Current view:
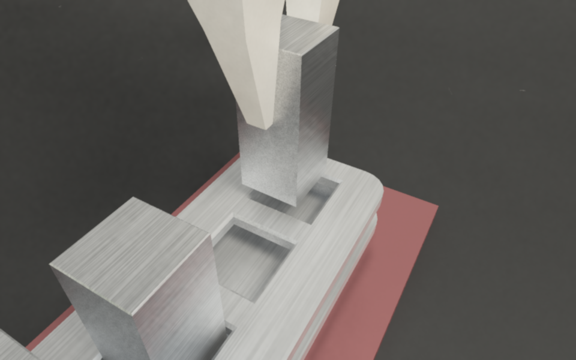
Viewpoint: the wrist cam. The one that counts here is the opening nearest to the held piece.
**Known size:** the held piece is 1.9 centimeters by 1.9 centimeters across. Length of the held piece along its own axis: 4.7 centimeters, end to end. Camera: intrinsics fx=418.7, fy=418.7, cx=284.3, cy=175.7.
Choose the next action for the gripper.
Move the held piece 3.6 mm right. Then push it straight in.
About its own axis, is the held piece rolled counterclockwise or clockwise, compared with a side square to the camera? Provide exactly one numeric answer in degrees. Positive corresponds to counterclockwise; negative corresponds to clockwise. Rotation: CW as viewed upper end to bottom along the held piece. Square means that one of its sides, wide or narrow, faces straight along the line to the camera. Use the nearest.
-31
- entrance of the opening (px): (295, 188)
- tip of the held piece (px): (284, 178)
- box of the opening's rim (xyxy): [249, 160, 339, 222]
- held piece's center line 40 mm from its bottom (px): (286, 57)
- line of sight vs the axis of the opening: 48°
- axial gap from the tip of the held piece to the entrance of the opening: 4.6 mm
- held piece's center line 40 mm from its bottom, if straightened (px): (286, 57)
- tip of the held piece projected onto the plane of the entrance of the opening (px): (284, 188)
